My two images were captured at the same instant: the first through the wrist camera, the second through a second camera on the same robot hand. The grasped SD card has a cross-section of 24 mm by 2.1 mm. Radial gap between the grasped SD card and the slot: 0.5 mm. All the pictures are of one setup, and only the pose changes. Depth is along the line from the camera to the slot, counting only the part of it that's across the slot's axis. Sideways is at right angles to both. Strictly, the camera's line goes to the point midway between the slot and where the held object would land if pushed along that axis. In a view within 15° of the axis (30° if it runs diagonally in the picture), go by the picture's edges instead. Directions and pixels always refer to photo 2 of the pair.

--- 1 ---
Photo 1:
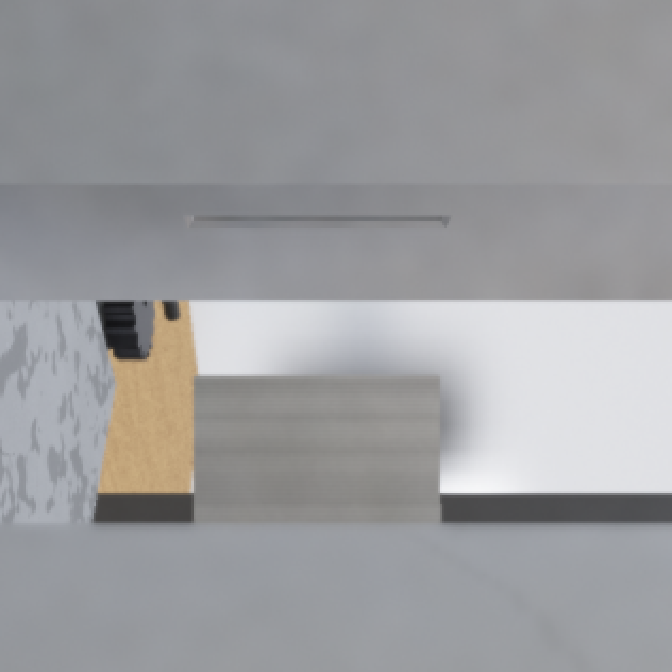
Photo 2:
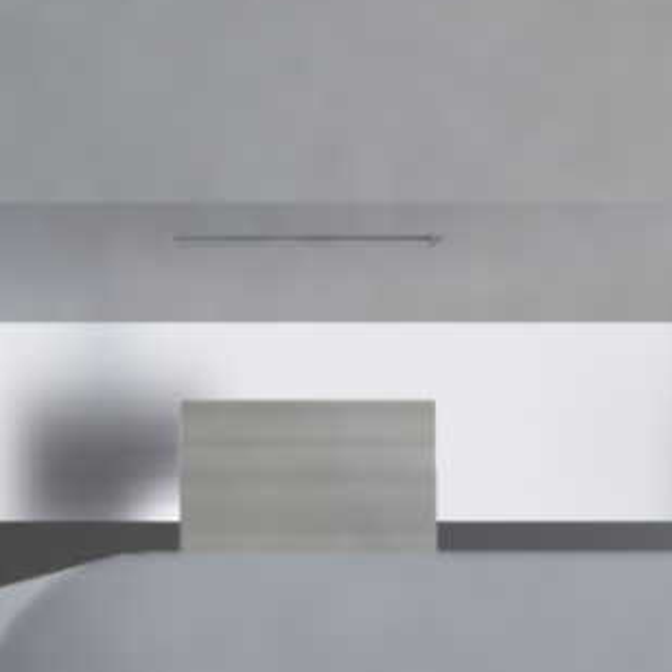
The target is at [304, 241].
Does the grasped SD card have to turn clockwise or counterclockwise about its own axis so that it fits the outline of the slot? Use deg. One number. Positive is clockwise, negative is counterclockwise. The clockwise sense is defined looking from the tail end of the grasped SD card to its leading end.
0.0

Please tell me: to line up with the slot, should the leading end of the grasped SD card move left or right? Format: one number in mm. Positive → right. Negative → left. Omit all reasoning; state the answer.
0.0

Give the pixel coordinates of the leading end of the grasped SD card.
[305, 400]

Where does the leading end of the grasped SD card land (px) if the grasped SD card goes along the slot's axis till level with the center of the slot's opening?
[304, 241]

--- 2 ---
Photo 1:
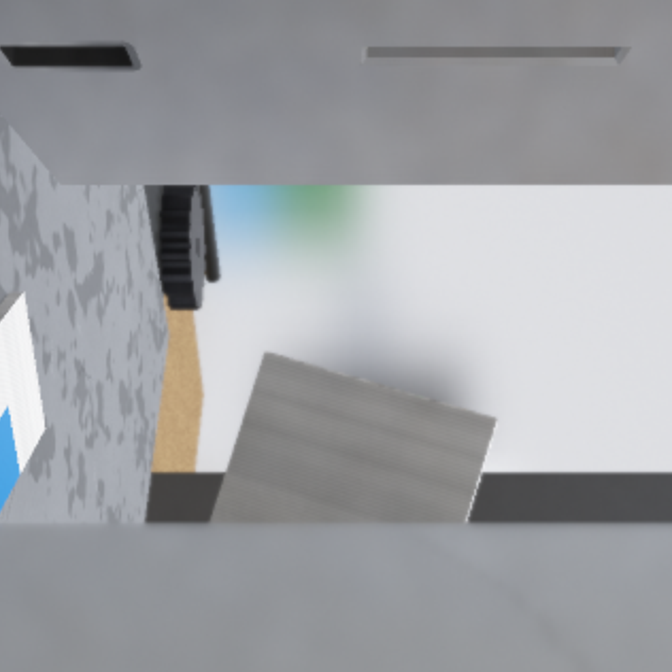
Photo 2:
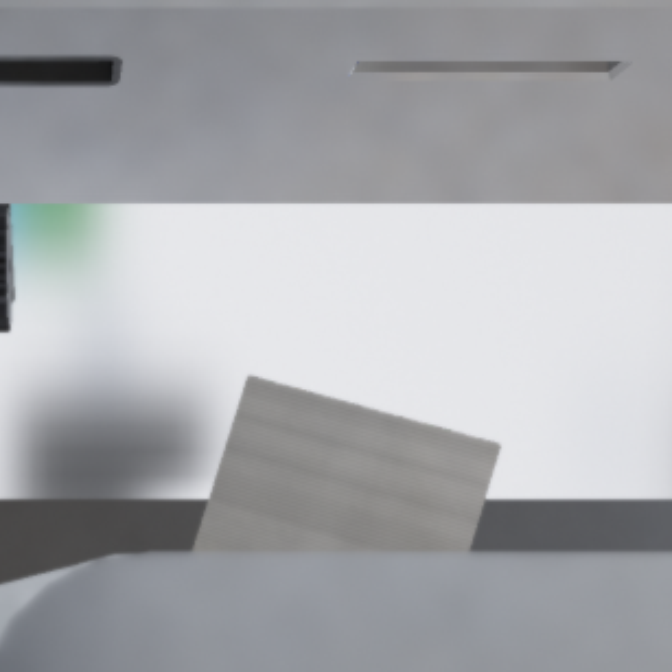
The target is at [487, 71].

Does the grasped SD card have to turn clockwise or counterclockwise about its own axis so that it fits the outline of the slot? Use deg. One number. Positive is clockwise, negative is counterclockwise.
12.1

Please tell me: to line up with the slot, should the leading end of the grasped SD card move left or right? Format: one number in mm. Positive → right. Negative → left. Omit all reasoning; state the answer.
10.8

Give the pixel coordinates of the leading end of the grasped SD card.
[370, 409]

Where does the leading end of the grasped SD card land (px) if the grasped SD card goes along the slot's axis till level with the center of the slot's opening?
[366, 75]

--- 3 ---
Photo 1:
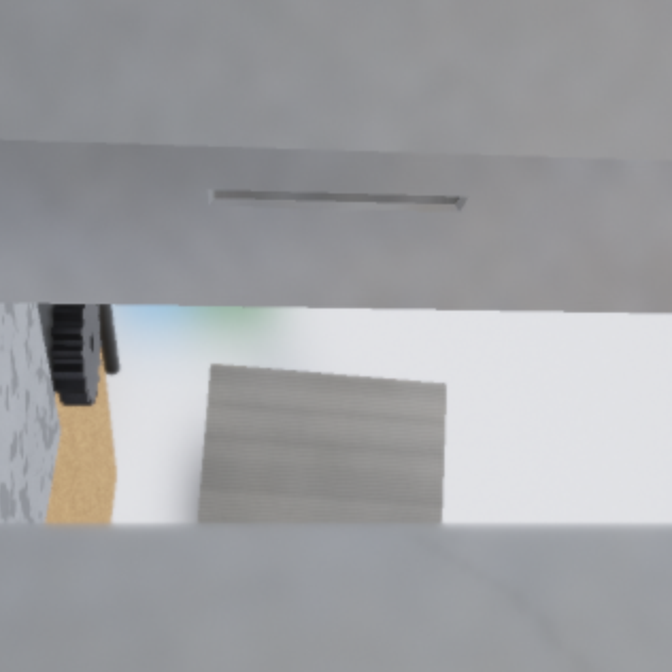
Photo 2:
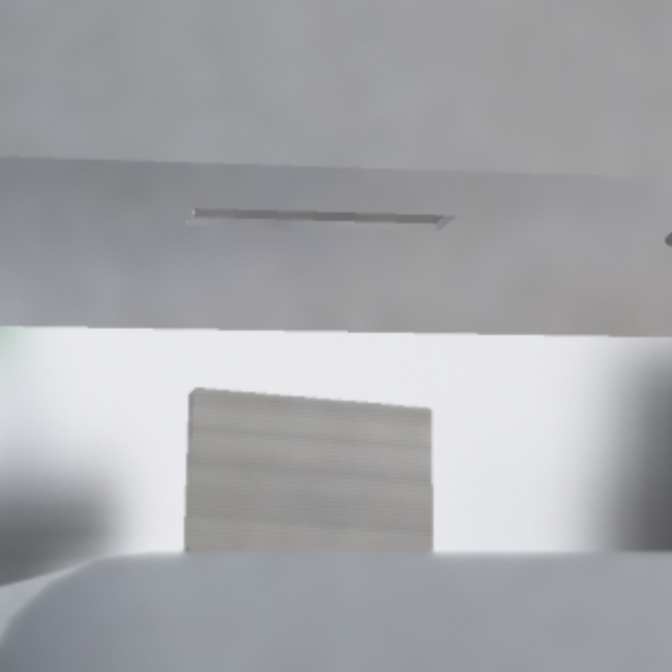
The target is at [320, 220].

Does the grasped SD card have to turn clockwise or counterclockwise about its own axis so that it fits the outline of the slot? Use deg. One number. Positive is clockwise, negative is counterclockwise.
-0.9

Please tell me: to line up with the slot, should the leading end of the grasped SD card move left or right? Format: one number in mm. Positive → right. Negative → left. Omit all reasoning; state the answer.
1.6

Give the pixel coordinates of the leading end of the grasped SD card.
[310, 399]

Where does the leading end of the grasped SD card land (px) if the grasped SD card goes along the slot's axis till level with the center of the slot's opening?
[303, 229]

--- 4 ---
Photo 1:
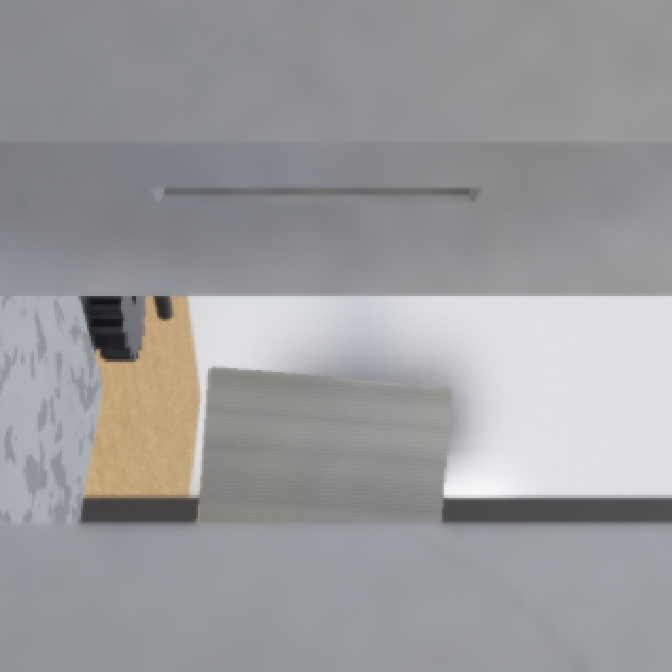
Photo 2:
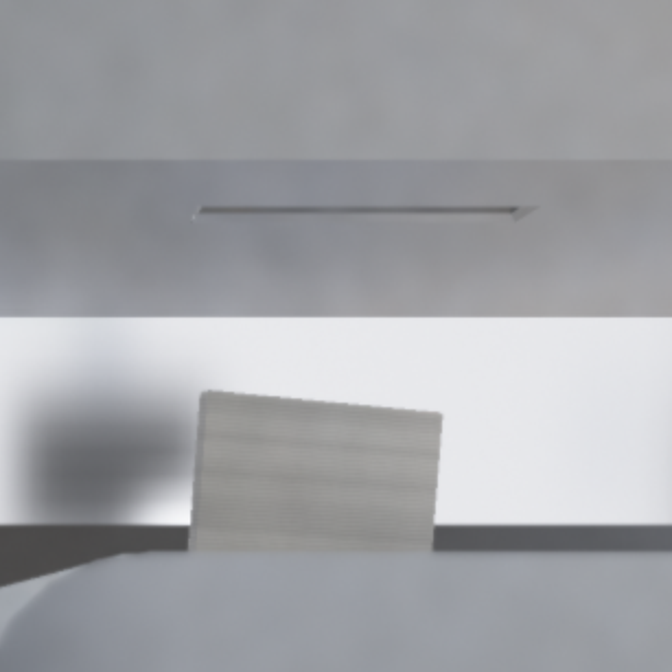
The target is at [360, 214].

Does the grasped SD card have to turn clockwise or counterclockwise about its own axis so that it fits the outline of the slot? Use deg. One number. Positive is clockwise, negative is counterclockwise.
-12.0

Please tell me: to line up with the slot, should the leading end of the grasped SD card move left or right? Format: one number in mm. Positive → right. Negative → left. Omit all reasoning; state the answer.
3.2

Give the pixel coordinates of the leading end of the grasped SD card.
[323, 401]

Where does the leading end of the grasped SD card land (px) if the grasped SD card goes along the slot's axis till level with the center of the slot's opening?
[322, 268]

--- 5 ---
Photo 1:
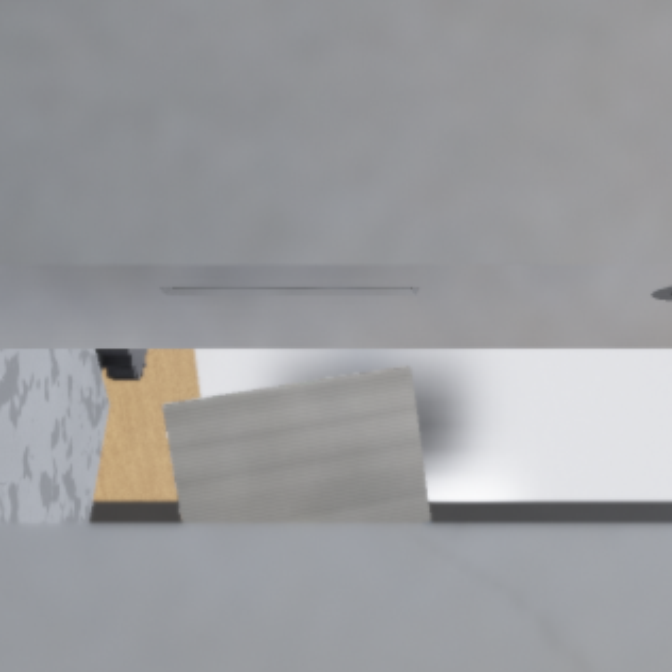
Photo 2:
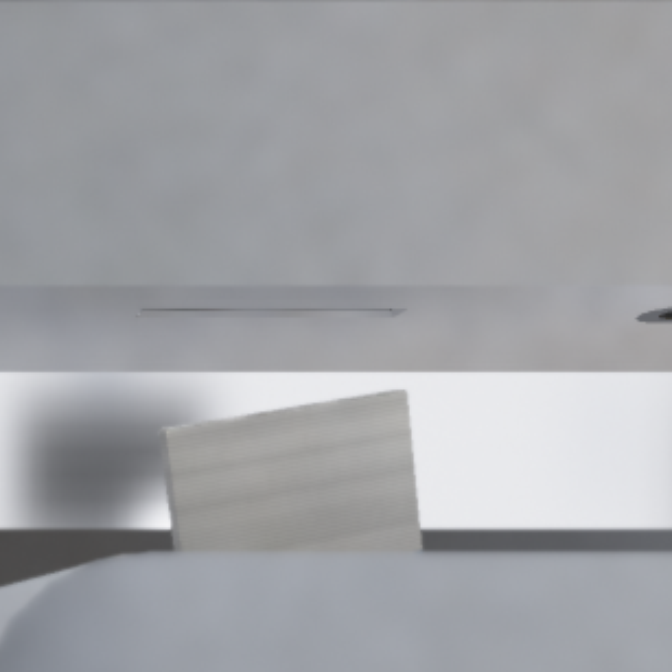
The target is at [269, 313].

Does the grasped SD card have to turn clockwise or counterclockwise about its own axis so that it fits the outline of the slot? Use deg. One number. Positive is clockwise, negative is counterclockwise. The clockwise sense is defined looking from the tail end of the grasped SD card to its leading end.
-11.8

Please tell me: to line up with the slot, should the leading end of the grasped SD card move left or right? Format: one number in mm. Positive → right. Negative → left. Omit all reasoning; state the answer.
-1.4

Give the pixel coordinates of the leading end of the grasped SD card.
[284, 408]

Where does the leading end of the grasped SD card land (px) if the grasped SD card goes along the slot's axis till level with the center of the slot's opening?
[283, 299]
